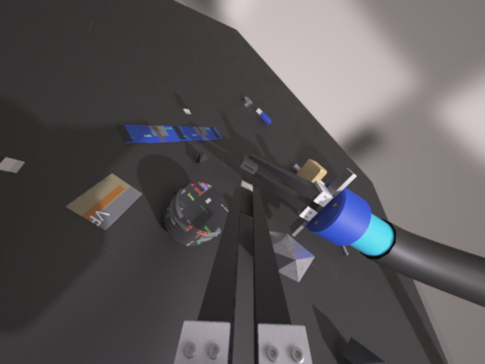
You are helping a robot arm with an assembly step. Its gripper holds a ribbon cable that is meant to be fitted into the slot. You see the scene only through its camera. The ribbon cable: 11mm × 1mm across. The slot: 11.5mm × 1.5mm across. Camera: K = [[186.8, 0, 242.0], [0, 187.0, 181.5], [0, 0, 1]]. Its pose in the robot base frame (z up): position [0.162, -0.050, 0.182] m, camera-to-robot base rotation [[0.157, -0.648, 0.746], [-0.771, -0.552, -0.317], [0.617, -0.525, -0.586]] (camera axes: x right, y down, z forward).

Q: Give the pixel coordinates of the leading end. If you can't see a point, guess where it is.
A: (247, 183)
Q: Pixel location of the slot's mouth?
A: (248, 167)
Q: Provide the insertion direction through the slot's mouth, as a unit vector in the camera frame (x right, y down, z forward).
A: [0.03, -0.47, 0.88]
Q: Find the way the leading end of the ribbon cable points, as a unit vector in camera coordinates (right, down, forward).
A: [0.03, -0.47, 0.88]
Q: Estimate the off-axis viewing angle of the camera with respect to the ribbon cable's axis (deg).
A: 28
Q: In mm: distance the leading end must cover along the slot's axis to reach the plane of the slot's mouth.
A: Can't tell exactly at this size: roughly 41 to 64 mm. A closer look would settle it.
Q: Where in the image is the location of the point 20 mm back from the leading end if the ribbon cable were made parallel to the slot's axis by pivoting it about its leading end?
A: (246, 195)
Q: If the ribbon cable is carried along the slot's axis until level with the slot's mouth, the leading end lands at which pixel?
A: (247, 161)
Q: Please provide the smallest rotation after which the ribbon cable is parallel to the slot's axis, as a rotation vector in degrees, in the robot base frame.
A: [0, 0, 0]
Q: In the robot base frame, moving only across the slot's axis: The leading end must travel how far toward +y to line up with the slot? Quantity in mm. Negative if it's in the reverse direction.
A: -6
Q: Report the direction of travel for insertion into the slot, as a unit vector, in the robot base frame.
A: [0.97, -0.05, -0.25]
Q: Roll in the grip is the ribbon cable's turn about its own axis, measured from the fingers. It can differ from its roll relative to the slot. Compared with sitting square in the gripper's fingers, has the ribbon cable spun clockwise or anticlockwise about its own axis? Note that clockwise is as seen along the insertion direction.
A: Clockwise
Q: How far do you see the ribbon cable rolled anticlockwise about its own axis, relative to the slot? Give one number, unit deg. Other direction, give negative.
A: 2
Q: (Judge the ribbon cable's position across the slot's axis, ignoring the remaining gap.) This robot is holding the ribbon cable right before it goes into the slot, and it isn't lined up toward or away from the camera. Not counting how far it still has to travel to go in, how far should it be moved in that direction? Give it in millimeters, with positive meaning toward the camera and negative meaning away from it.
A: -8 mm
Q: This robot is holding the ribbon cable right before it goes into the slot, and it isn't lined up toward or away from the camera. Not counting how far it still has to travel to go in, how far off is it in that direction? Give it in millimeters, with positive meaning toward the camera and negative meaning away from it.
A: +8 mm
